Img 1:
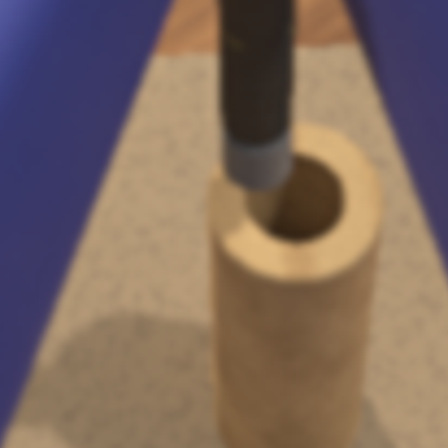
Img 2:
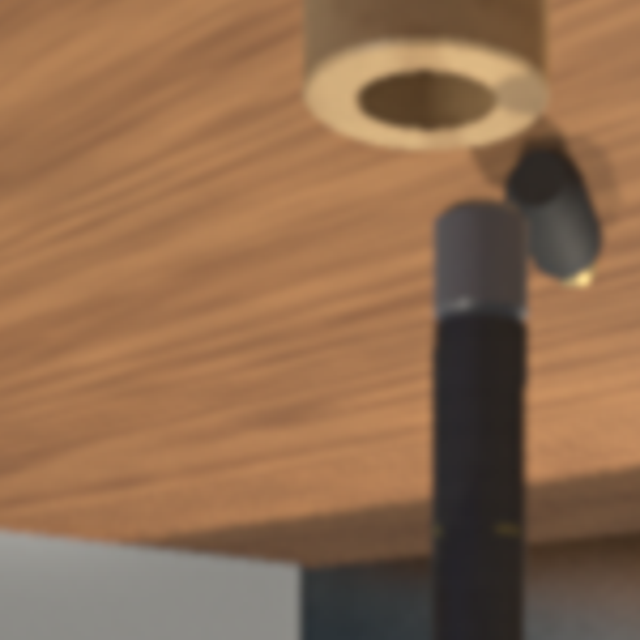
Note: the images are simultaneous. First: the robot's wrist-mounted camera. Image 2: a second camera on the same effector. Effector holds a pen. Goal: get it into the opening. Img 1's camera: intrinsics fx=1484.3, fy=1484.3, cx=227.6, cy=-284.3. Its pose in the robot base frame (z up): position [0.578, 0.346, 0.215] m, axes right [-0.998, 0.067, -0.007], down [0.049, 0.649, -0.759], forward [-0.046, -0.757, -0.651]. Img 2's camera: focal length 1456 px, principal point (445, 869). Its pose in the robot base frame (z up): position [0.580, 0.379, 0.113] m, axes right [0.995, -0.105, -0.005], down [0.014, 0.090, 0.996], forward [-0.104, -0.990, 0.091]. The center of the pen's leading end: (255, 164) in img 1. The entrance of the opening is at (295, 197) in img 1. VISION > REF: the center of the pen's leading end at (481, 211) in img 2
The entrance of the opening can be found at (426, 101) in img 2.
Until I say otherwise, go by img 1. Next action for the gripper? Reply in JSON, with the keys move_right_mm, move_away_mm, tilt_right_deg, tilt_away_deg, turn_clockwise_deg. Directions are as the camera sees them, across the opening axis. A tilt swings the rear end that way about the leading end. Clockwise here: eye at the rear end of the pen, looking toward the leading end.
{"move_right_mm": 4.6, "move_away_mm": 1.9, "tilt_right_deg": 0, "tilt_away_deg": 0, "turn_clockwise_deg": 0}
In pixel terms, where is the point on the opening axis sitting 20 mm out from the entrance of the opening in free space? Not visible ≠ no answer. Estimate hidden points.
(299, 95)
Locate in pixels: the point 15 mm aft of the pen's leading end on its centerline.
(256, 84)
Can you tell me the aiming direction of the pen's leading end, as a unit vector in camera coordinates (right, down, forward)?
[0.01, 0.76, 0.65]
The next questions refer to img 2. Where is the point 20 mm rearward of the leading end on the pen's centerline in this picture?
(479, 456)
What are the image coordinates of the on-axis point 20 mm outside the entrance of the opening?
(425, 346)
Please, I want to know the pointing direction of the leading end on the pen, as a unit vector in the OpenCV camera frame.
[0.00, -1.00, -0.09]
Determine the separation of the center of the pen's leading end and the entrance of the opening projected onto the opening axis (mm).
9.5
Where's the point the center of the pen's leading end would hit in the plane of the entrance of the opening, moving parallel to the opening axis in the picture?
(481, 92)
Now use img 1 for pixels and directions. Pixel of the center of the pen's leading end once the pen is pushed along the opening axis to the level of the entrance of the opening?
(255, 210)
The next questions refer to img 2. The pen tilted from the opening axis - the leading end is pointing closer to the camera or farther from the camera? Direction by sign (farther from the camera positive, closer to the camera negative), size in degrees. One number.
0
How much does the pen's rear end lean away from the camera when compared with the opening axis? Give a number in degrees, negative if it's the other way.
0
